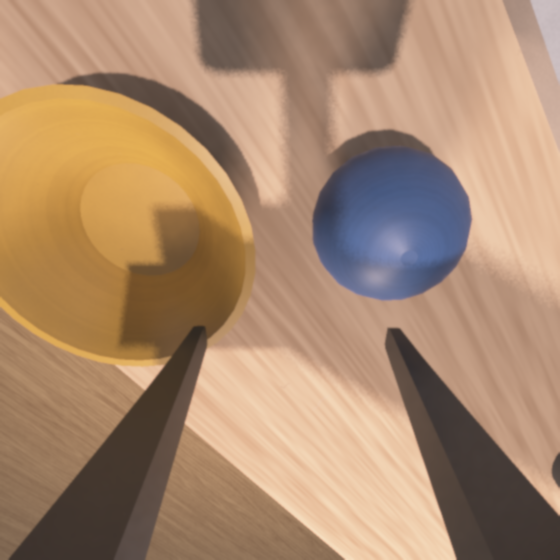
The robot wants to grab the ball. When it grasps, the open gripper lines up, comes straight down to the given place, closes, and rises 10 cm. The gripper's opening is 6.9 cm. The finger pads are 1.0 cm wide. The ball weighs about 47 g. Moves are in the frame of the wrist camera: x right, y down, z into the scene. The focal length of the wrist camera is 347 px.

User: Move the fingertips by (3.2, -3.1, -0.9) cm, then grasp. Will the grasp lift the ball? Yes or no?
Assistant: Yes

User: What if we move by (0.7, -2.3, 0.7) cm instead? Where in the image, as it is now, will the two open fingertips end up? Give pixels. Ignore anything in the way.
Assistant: (226, 274) and (396, 275)

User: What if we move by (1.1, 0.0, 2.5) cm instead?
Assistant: (242, 325) and (393, 326)

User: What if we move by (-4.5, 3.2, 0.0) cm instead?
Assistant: (89, 416) and (267, 419)
